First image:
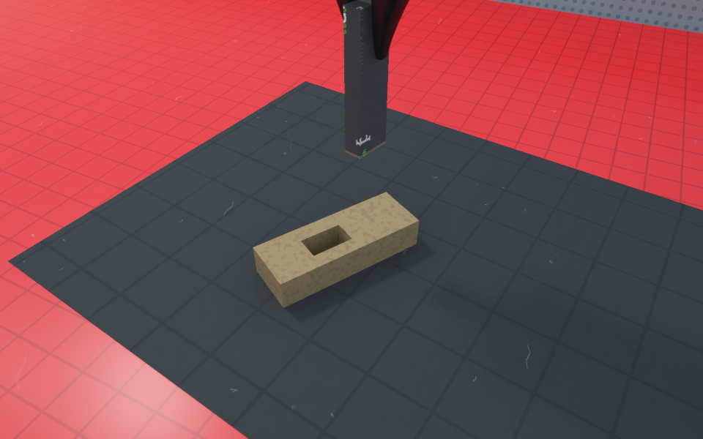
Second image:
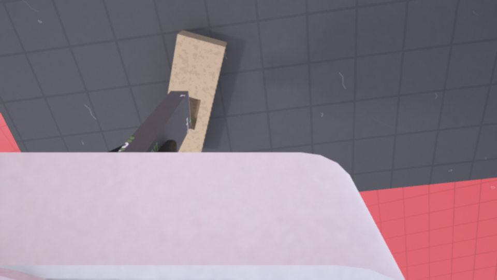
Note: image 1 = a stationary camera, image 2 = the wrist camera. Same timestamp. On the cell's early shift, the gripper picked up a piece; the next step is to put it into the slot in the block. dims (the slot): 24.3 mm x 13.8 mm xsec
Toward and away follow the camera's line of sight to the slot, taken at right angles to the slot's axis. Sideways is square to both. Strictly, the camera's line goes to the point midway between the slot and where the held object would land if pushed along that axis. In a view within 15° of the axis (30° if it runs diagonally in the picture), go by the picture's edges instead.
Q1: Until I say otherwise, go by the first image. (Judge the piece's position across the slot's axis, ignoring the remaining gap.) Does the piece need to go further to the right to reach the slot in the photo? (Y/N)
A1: N
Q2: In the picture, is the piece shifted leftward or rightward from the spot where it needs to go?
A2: It's shifted rightward.
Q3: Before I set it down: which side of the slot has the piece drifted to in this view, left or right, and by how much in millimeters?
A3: Right, 20.7 millimeters
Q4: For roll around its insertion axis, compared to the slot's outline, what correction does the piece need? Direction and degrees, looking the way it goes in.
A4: Clockwise 15°
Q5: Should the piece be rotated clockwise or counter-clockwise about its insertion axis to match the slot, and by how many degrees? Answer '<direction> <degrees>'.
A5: clockwise 15
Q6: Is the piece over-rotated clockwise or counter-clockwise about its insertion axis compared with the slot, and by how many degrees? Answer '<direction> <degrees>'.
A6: counter-clockwise 15
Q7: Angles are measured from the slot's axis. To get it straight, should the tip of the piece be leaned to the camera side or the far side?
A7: Lean it 2° to the far side.
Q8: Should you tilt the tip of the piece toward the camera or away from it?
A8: away
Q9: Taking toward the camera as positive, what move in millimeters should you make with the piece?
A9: 12.6 mm
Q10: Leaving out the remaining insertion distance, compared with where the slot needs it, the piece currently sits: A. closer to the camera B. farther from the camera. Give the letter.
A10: B
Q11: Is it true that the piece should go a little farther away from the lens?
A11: No
